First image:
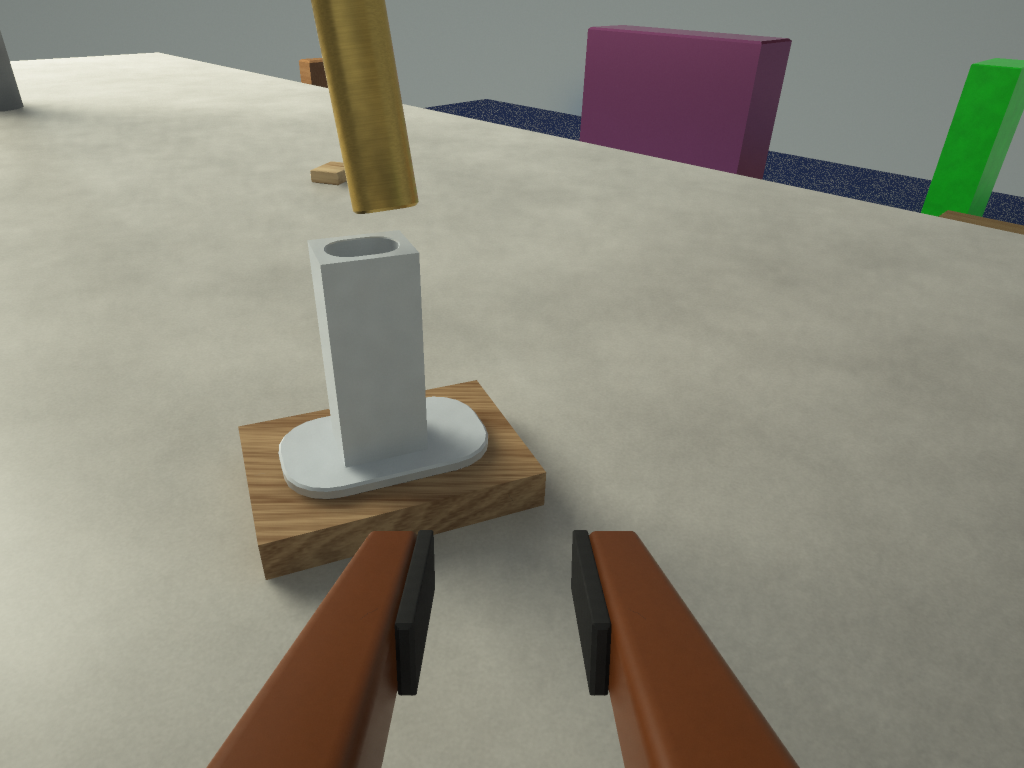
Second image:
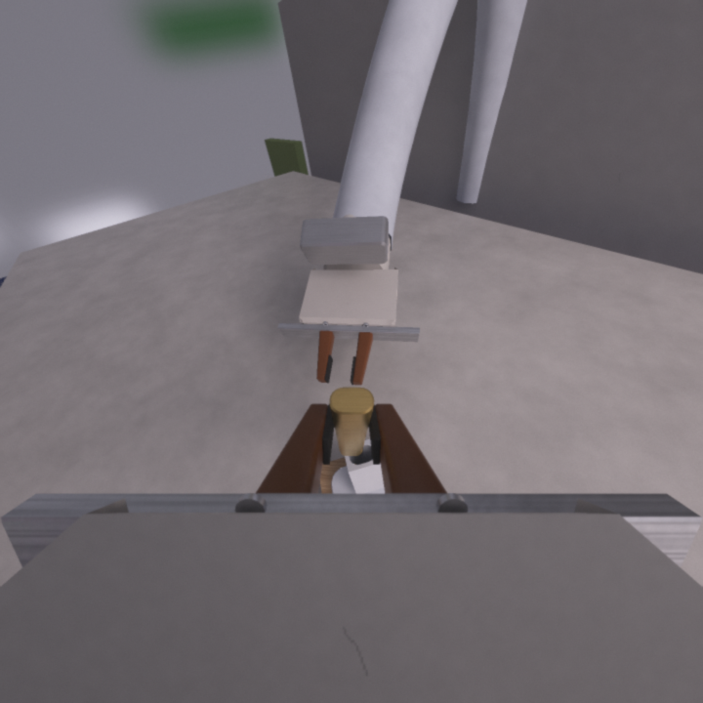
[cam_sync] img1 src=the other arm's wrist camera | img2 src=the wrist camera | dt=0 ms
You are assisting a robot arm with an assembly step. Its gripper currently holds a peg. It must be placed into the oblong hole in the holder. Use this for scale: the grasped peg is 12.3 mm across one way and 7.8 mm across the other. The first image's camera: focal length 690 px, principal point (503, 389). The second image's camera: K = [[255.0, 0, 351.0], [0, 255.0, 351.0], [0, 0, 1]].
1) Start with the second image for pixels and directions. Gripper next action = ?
Tilt the peg's tail end 4° to the left and 14° further from the camera, pivoting on its tip. Turn it 14° anticlockwise, as seen from its tail end. Move the peg 5 mm to the right and 2 mm nearer to the camera. Then guide it straight in.
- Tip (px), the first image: (386, 209)
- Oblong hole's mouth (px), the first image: (362, 246)
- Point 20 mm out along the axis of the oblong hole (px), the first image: (352, 137)
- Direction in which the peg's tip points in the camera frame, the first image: [0.13, 0.93, 0.34]
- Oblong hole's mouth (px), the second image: (361, 454)
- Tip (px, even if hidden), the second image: (351, 448)
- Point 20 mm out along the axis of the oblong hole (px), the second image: (358, 438)
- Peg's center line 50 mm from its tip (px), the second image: (351, 423)
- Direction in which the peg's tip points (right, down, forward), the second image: [0.00, 0.50, 0.86]
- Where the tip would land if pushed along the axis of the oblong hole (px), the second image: (352, 453)
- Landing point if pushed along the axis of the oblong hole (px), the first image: (389, 246)
